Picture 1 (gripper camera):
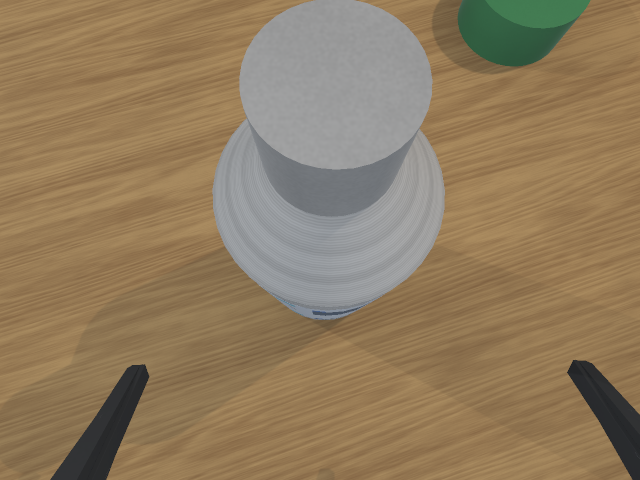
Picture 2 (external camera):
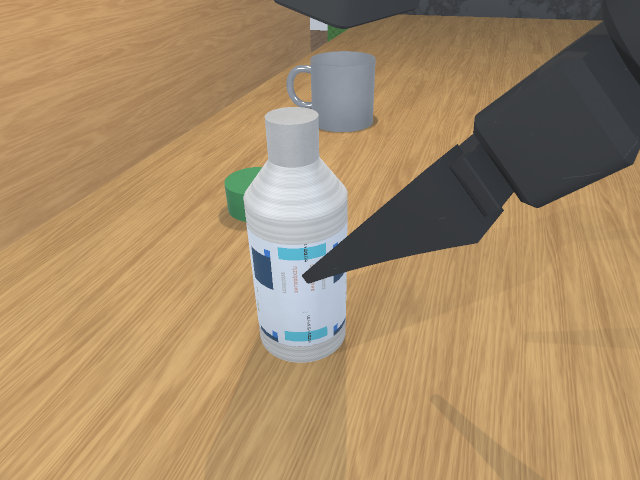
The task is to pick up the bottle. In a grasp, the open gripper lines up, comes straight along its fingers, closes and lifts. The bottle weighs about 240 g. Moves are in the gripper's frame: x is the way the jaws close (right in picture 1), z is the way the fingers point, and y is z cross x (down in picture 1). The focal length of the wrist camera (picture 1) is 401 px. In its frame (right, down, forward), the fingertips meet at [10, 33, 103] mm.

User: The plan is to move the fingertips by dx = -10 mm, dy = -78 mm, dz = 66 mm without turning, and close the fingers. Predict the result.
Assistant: It's held firmly, and lifts cleanly.

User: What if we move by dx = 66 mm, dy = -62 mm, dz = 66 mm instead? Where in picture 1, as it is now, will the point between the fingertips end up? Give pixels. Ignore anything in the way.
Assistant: [559, 62]

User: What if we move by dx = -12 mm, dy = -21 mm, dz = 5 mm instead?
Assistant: [312, 292]
